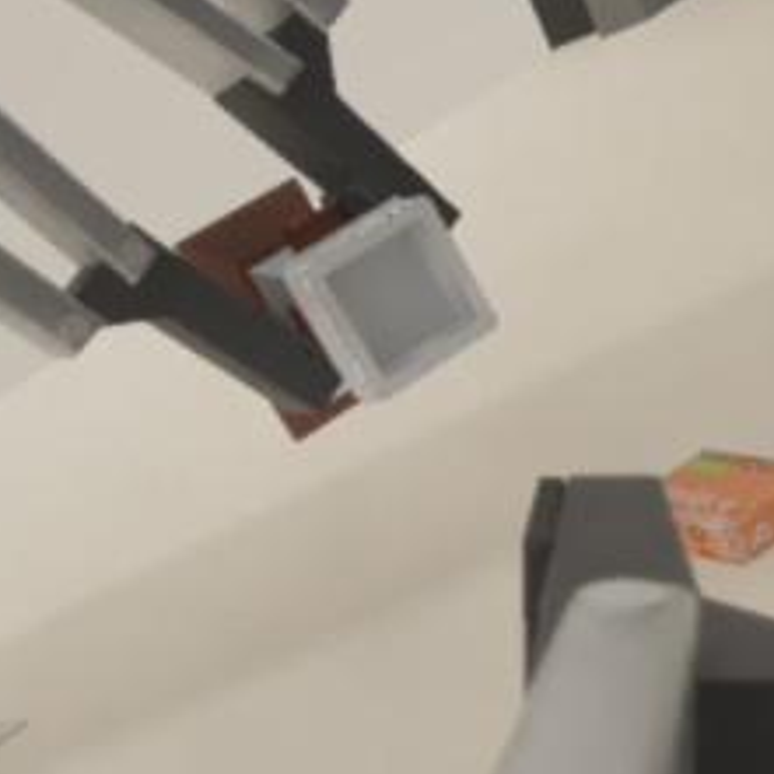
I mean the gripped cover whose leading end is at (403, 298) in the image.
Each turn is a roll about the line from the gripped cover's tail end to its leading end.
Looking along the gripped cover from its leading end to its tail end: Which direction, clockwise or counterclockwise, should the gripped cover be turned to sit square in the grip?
Counterclockwise
